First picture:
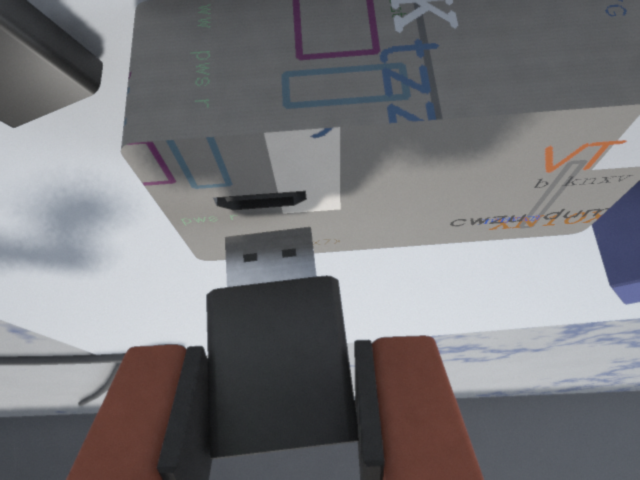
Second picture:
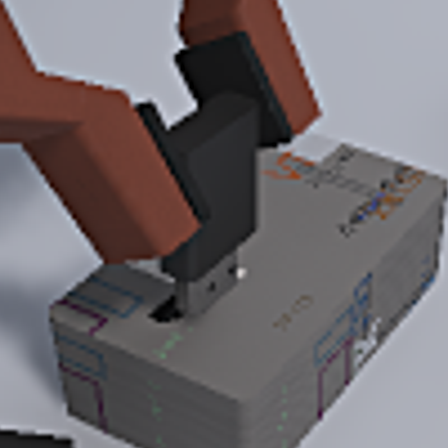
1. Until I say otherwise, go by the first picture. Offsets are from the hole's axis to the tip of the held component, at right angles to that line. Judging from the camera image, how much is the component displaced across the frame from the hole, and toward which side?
1.2 mm toward the right
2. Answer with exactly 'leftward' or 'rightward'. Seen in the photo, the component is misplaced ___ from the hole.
rightward
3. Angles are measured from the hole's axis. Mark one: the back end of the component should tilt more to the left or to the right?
left
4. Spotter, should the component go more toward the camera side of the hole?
Yes
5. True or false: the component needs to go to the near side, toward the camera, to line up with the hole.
True
